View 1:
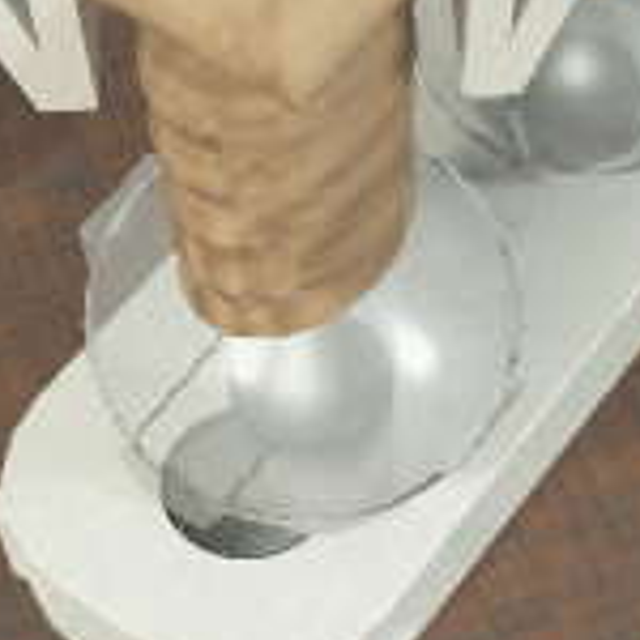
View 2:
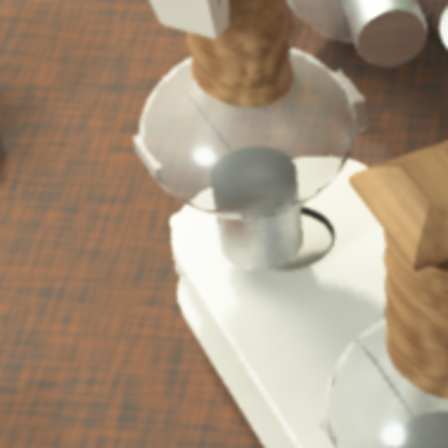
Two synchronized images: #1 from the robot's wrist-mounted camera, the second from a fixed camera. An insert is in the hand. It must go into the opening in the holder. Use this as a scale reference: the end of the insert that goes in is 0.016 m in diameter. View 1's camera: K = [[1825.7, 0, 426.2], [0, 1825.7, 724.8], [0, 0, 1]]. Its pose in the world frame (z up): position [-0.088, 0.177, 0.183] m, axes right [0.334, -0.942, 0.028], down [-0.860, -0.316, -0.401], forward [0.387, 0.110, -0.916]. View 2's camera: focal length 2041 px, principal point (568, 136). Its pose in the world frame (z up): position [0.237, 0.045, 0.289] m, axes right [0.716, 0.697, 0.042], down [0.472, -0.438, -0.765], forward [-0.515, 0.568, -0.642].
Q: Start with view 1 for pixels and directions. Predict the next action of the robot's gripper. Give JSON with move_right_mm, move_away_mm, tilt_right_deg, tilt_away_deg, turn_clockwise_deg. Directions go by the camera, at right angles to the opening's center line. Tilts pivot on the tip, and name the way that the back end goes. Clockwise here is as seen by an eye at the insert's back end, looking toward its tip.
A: {"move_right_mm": -7.5, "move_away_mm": 1.6, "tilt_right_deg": 1, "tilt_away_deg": 3, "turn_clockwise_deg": 0}

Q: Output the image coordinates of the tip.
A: (319, 469)

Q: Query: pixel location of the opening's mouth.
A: (248, 482)

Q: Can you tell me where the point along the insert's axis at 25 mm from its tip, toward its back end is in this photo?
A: (307, 335)

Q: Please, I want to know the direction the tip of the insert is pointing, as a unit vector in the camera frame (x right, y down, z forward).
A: [-0.01, 0.36, 0.93]

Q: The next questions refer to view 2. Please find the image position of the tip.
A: (261, 244)

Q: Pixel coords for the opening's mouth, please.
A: (287, 237)

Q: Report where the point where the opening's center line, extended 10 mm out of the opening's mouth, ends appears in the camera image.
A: (284, 198)

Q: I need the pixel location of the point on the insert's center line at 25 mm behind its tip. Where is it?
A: (250, 141)

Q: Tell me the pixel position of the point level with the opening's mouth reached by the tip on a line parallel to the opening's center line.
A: (262, 260)

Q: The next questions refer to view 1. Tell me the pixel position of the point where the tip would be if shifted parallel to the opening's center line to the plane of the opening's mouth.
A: (320, 489)

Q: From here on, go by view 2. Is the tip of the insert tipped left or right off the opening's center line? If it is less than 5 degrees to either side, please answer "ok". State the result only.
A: ok

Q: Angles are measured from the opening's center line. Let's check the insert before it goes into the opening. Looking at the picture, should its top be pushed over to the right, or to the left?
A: Right
